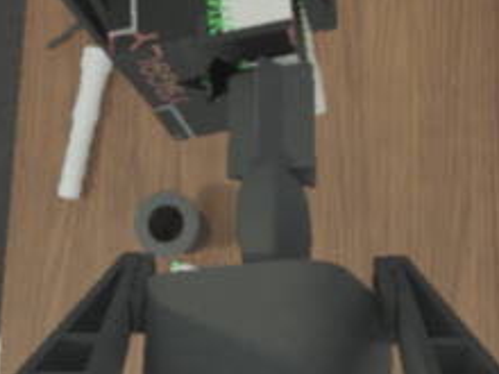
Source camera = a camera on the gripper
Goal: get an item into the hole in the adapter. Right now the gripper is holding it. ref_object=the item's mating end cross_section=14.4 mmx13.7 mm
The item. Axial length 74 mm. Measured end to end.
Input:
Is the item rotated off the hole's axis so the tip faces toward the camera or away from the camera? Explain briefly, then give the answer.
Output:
If it were straight, the item would be seen about 61° from end-on
It's seen about 63° from end-on
Its tail end leans 63 - 61 = 2° away from the camera, so its tip points toward the camera
Final answer: toward
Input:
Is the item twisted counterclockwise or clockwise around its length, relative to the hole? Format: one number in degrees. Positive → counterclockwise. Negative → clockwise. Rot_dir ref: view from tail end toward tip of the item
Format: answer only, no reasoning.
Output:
9
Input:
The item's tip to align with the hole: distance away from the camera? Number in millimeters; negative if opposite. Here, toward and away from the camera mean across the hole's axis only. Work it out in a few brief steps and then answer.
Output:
Tip at (276, 75), hole at (228, 81)
Gap along the axis ≈ 1.0 mm
Pushed straight in, it lands at (275, 70)
Its miss has a component of 6.0 px toward the camera
Scale that way ≈ 3.02 px/mm
Offset = 6.0 / 3.02 = 2.0 mm
Final answer: 2.0
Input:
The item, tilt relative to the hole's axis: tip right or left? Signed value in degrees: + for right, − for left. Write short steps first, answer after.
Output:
Tip at (276, 75)
30 mm back along its center line: (275, 257)
If it were straight, that would be at (298, 254)
The difference has a component of 23.1 px left
At about 6.81 px/mm, that's 23.1 / 6.81 = 3.4 mm
Its tail end leans asin(3.4 / 30) = 7° that way, so its tip points right
Final answer: 7
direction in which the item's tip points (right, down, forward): [0.01, -0.92, 0.39]
